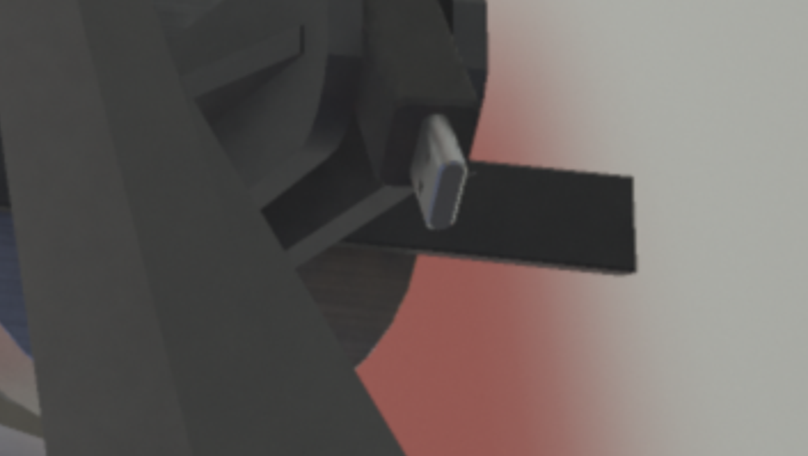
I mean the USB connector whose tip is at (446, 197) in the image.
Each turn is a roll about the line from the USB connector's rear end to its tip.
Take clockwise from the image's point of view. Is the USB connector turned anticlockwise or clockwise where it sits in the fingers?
anticlockwise
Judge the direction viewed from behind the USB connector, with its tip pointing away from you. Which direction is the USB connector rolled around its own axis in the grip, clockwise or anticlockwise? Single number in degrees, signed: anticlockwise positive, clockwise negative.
-5
